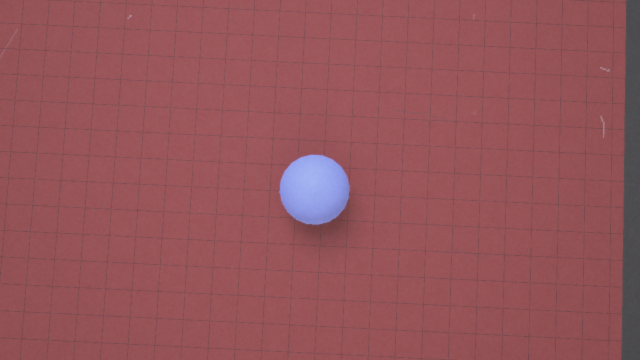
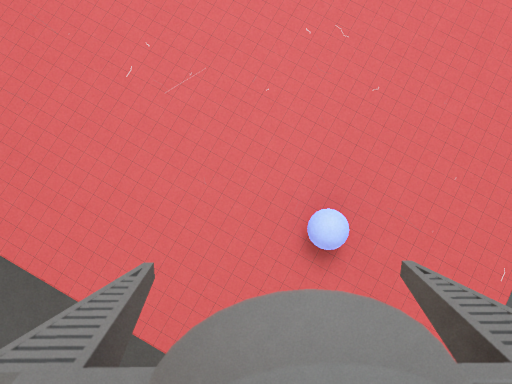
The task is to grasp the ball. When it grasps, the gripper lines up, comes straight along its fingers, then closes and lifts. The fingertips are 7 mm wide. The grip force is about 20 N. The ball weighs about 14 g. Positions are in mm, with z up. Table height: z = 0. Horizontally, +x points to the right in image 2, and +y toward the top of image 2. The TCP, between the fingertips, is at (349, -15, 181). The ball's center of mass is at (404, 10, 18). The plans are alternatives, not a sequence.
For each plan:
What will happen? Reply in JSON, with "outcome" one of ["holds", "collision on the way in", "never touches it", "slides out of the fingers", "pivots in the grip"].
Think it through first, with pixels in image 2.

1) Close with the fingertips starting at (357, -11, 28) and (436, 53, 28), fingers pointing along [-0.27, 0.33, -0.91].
Open fingertips: (274, 253) and (366, 178)
Their height above the table: 28 mm
Way in: clear.
The fingers overlap it by 9 mm from their tips.
They meet a corner or a slope.
That's too steep for friction to hold.
Answer: {"outcome": "slides out of the fingers"}

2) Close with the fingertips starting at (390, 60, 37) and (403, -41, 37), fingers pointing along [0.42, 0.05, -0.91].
Open fingertips: (314, 167) and (334, 293)
Their height above the table: 37 mm
Way in: clear.
Between the pads: nothing. They close 3 mm short of it.
Answer: {"outcome": "never touches it"}
